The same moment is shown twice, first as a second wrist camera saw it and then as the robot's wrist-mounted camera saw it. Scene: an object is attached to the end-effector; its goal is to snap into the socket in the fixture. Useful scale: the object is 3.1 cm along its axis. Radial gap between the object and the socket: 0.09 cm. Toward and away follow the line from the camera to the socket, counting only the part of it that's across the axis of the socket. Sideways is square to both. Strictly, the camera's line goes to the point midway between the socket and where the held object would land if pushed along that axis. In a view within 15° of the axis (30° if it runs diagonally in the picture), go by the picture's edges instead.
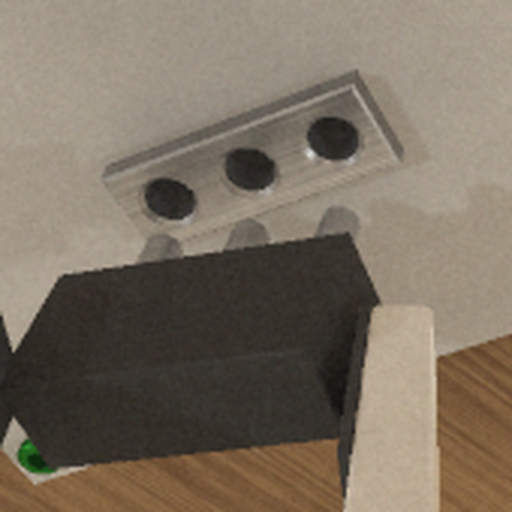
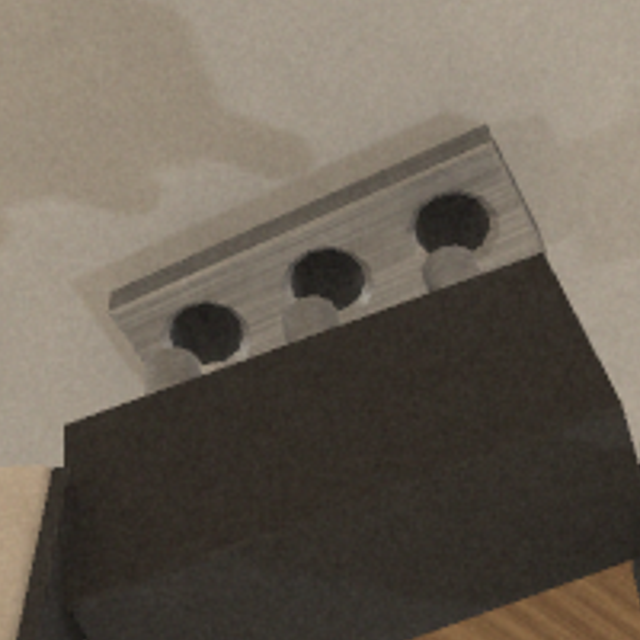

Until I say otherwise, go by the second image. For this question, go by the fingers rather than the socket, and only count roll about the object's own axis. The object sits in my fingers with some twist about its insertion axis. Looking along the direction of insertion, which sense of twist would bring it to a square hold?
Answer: Clockwise
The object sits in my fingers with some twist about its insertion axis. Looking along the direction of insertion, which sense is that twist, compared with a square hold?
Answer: Counterclockwise
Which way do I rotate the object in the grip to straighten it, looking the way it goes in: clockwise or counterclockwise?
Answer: clockwise
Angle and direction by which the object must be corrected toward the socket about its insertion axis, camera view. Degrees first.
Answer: 8° counterclockwise
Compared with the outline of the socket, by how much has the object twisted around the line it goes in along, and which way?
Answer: Clockwise, 8°.
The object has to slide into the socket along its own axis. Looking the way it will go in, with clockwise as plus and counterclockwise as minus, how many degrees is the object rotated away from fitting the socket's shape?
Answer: +8°
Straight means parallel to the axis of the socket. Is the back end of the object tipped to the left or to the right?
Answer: right
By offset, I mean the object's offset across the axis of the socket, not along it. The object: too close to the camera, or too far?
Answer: Too close
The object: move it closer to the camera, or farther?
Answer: Farther
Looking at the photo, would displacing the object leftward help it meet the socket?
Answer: No
